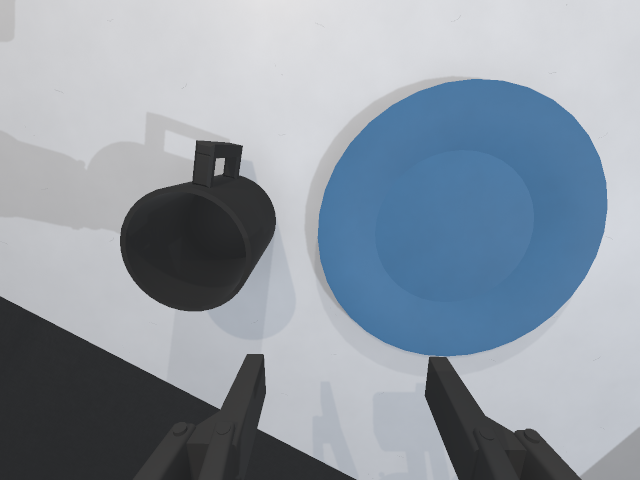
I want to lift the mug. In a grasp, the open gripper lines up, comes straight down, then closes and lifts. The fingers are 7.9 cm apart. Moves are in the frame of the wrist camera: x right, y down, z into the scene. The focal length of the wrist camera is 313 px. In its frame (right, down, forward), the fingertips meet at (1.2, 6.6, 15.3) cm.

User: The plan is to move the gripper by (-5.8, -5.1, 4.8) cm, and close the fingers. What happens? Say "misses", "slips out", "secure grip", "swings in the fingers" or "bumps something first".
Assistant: misses
